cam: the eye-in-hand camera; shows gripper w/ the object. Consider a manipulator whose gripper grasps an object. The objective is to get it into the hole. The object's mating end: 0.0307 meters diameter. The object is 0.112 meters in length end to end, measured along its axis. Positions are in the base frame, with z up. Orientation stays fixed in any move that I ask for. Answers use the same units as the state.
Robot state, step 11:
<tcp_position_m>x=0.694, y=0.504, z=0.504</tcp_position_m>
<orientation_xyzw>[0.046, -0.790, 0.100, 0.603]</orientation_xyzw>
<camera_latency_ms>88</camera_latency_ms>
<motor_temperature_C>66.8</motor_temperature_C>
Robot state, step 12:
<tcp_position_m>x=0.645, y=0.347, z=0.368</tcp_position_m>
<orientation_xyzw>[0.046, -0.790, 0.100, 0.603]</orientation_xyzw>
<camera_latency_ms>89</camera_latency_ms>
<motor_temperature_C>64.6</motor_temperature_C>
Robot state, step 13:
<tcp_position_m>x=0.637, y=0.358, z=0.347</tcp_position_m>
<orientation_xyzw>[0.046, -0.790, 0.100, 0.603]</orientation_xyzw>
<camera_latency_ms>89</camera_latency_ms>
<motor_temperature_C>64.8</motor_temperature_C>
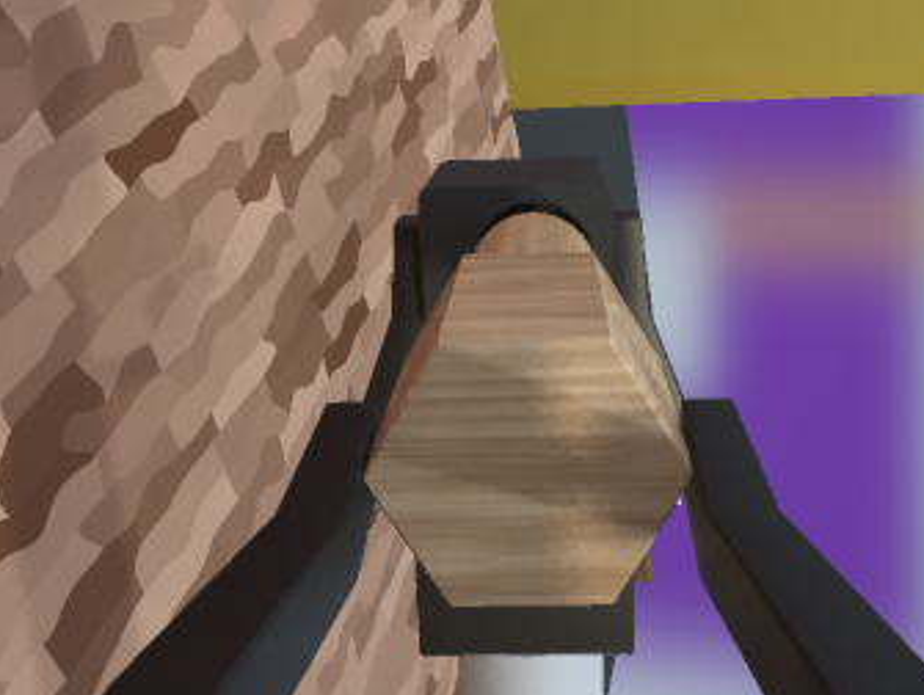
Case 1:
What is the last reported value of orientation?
[0.046, -0.790, 0.100, 0.603]
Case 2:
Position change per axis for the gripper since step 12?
x=-0.008, y=0.011, z=-0.021
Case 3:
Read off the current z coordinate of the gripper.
0.347
